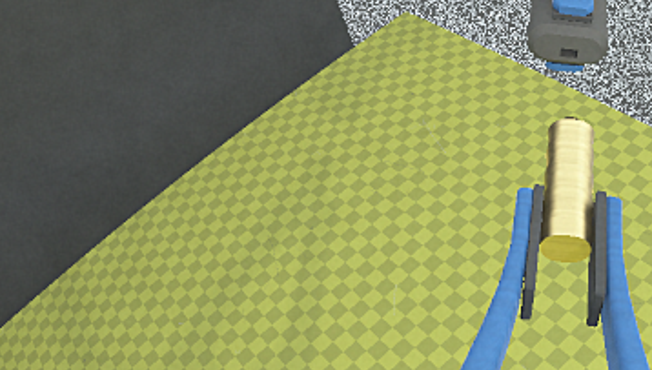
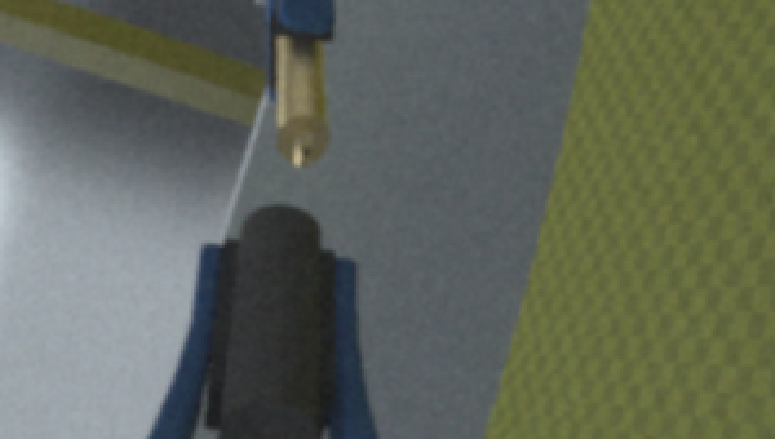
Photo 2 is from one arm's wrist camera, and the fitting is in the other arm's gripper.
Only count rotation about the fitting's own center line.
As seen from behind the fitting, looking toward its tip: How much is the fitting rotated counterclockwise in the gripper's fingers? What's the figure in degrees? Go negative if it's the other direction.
0
